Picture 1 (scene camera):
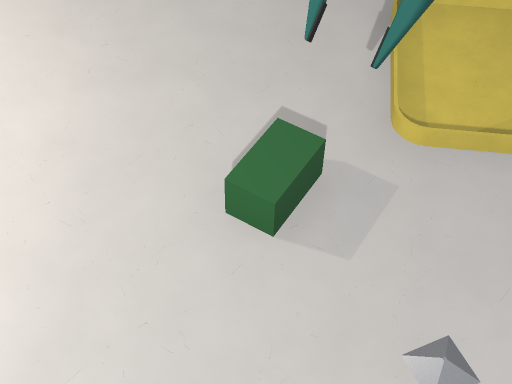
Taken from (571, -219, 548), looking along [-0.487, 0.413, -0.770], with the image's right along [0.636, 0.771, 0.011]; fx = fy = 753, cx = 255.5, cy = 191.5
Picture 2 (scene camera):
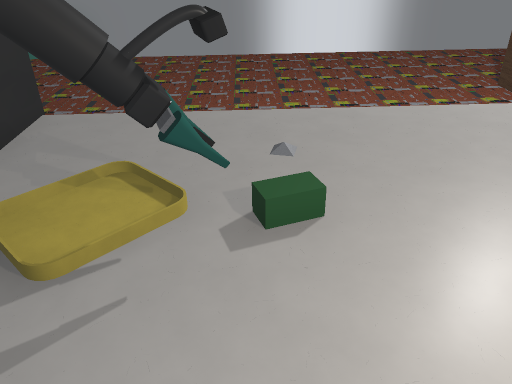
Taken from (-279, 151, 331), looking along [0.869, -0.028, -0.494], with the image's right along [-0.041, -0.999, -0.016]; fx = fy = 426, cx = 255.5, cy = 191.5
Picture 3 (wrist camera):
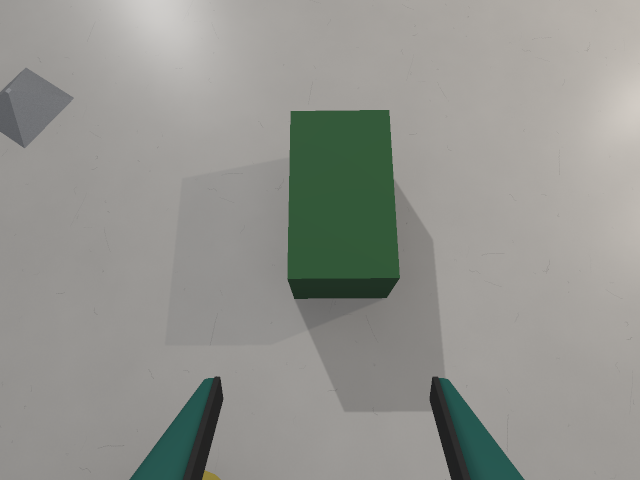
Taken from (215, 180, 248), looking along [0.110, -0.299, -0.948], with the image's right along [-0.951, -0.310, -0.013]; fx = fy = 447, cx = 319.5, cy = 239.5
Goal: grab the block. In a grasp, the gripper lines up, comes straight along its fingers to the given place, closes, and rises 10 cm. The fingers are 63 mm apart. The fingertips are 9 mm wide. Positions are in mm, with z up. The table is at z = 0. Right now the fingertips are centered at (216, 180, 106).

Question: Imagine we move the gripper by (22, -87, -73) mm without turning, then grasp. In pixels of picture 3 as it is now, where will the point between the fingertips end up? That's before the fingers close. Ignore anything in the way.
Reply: (336, 206)

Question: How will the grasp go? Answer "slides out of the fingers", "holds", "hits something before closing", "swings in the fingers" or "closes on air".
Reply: holds
